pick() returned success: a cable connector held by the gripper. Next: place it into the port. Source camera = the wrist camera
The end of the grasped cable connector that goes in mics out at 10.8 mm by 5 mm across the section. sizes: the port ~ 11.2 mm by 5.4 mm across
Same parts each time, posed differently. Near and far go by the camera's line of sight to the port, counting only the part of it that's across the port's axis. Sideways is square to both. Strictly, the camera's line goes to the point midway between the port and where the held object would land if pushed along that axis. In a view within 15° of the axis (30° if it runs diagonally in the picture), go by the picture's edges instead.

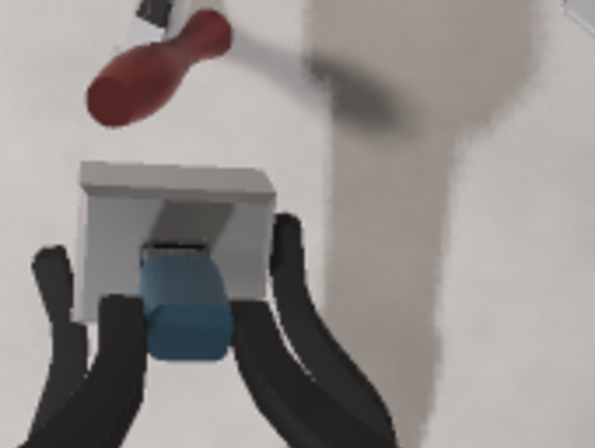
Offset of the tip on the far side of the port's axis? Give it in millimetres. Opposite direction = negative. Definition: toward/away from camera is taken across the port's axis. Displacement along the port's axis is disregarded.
0.0

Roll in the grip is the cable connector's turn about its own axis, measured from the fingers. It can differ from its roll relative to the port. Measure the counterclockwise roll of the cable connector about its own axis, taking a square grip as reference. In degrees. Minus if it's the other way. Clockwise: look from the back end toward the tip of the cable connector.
0

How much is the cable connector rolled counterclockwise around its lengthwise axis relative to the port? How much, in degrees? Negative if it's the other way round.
0

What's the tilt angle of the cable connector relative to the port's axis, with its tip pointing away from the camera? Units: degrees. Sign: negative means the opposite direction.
0

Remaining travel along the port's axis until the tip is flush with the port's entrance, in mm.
1.5 mm

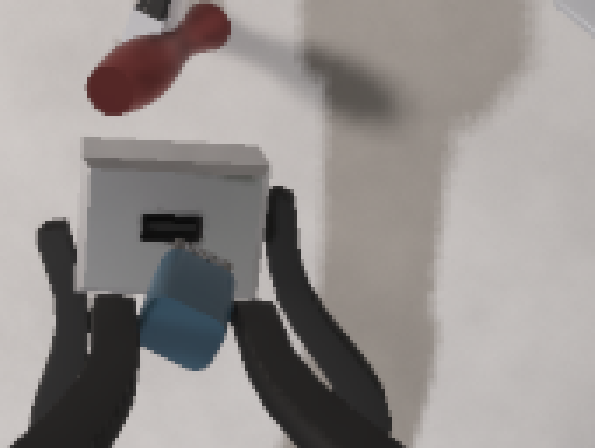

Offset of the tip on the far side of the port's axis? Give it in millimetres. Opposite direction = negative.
3.5

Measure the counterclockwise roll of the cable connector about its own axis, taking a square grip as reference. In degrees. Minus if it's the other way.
-21

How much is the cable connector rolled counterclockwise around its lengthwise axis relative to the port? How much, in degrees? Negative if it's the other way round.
-21

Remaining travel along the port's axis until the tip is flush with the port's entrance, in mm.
10.1 mm

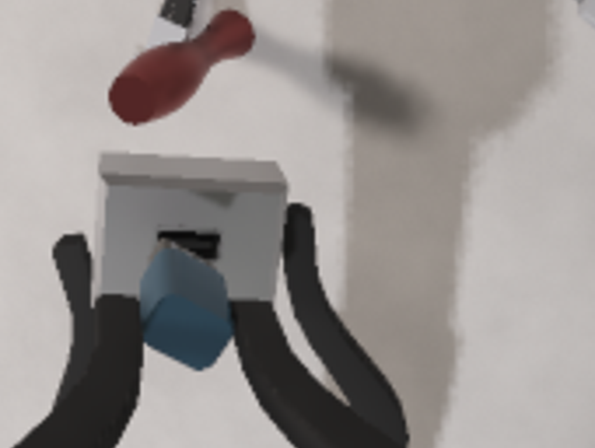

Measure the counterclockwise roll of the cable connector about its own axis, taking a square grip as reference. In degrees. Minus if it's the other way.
-26

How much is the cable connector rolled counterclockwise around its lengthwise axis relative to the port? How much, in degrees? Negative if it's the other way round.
-26

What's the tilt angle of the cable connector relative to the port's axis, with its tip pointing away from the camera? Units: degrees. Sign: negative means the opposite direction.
1

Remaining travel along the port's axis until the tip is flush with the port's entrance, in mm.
8.0 mm

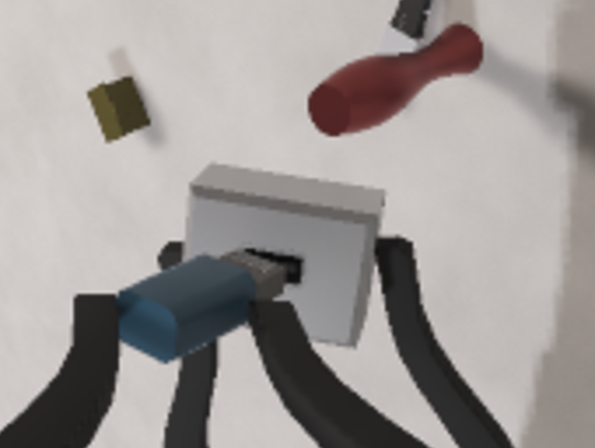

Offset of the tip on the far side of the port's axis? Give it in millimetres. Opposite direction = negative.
-2.5

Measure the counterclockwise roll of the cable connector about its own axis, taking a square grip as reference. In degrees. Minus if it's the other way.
2

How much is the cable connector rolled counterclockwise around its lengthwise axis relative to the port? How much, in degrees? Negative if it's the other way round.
0

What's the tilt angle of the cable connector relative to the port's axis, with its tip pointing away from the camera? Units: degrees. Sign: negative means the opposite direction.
-11

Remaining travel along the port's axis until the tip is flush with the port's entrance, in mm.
9.6 mm

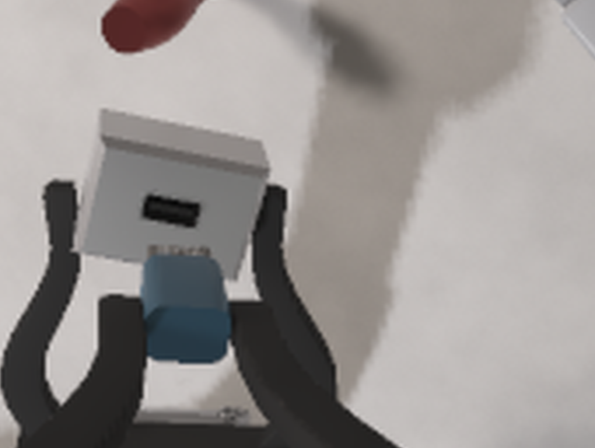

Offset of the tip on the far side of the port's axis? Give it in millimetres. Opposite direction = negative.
-2.7

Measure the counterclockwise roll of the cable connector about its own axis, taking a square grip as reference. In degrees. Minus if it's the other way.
0

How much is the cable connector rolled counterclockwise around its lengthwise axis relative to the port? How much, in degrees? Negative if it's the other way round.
9

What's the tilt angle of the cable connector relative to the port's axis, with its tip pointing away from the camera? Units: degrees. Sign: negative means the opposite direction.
6

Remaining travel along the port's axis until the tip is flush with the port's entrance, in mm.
24.1 mm

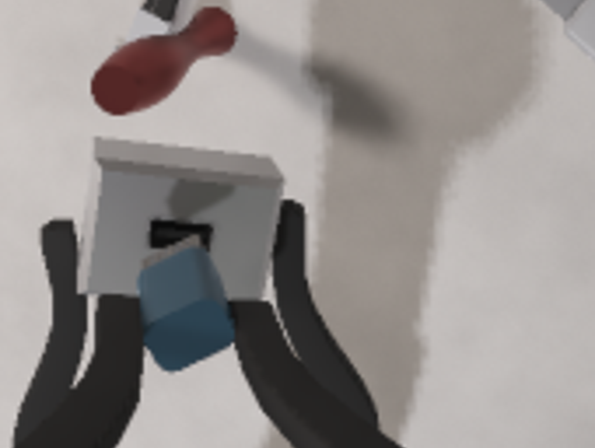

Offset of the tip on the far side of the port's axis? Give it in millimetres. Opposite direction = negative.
1.3

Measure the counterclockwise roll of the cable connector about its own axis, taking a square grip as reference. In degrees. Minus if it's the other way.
31

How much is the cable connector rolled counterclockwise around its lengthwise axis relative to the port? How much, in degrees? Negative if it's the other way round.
35

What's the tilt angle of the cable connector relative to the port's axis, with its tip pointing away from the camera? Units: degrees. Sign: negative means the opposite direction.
-2

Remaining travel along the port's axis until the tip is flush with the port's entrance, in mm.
6.3 mm
